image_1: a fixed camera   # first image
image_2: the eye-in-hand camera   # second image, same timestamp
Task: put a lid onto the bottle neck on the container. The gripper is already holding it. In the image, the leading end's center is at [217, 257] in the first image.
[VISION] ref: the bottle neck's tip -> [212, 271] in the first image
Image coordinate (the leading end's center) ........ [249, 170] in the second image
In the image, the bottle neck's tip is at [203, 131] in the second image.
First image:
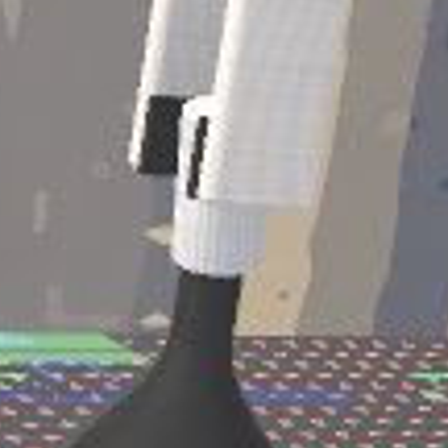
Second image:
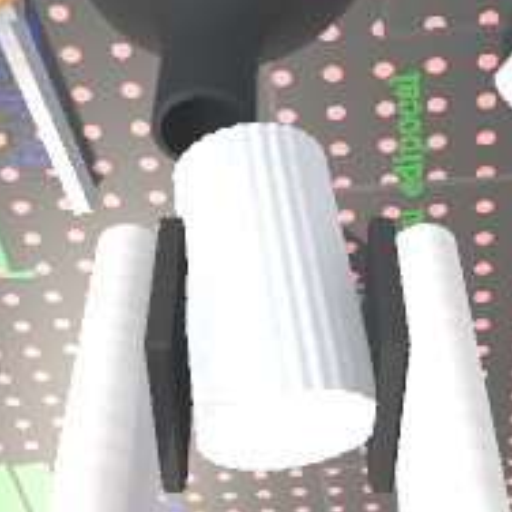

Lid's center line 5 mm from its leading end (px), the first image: [218, 233]
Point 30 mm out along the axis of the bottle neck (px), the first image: [237, 119]
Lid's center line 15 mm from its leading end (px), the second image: [268, 288]
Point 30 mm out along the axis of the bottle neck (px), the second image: [184, 353]
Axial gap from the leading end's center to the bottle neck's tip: 4 mm
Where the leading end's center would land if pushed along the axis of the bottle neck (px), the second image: [250, 146]
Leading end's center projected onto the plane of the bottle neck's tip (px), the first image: [213, 277]

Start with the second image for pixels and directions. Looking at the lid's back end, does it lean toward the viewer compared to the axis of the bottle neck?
No

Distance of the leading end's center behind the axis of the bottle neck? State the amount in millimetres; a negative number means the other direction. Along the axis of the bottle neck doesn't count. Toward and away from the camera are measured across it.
2

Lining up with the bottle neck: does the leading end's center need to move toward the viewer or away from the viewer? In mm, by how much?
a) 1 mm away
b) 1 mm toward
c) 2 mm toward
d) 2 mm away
c

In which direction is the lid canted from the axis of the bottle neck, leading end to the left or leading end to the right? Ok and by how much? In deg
9° left

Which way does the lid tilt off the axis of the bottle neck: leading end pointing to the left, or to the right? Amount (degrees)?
9° left

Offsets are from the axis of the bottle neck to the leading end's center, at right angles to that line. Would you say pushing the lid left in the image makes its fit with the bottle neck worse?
No

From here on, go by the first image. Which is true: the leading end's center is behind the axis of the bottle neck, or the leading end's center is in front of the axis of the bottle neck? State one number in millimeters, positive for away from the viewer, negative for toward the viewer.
-6
